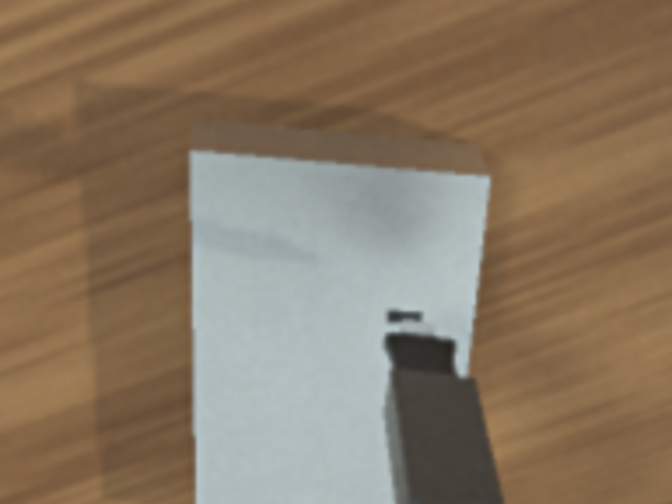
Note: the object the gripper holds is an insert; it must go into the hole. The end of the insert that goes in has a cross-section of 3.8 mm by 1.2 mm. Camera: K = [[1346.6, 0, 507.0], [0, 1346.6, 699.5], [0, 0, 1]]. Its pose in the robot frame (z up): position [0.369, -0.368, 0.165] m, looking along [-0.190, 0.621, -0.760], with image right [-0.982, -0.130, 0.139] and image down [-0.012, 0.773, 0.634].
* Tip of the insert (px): (416, 325)
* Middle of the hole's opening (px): (404, 317)
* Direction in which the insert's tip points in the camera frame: [-0.13, -0.68, 0.72]
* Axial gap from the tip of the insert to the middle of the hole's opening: 10.7 mm
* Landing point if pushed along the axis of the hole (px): (408, 287)
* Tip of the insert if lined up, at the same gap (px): (412, 357)
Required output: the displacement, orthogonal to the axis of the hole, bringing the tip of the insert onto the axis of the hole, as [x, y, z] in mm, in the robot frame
[0.2, 3.8, 0.0]
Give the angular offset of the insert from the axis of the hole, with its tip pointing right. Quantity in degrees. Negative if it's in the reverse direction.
1
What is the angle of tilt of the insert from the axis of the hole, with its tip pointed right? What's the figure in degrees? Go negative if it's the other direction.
1
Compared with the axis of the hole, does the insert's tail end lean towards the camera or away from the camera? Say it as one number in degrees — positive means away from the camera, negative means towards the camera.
3
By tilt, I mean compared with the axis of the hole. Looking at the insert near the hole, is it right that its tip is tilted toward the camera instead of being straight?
Yes
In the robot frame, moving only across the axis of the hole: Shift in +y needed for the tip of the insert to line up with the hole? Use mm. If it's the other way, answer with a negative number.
3.8
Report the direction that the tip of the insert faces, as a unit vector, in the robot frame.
[0.00, -0.06, -1.00]
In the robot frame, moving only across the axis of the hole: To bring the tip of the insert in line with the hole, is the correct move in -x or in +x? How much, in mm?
+x, 0.2 mm
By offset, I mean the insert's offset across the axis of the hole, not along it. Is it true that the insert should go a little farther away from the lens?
Yes
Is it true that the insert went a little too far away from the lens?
No
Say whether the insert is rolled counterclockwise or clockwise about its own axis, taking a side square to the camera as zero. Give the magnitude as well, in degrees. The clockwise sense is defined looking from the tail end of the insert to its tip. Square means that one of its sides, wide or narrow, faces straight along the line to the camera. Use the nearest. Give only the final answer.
Clockwise, 18°
